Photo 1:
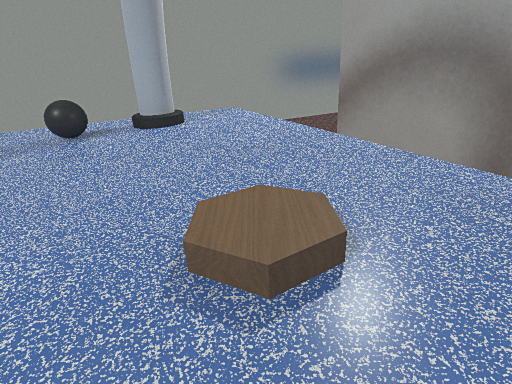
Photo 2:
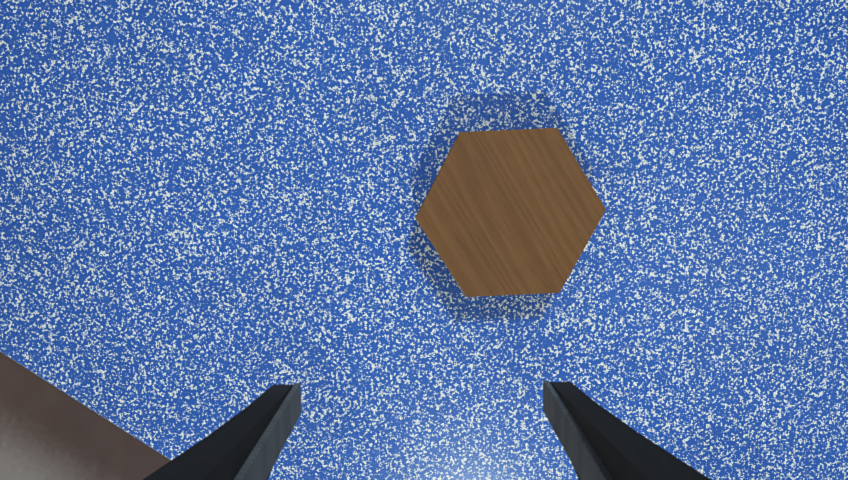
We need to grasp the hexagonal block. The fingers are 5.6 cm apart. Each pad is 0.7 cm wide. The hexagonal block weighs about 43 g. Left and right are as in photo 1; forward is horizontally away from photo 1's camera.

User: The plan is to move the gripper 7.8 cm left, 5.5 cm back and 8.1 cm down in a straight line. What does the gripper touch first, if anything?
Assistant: Nothing
